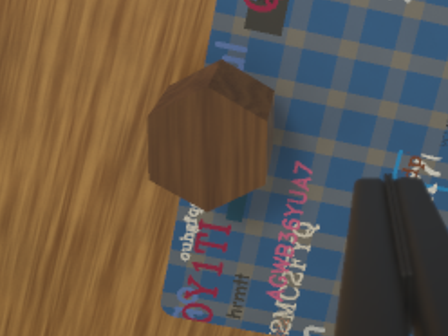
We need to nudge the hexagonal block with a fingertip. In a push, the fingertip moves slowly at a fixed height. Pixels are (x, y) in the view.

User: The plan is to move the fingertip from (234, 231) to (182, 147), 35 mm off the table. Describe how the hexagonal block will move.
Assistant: It slides, and turns clockwise by about 40° (seen from above).
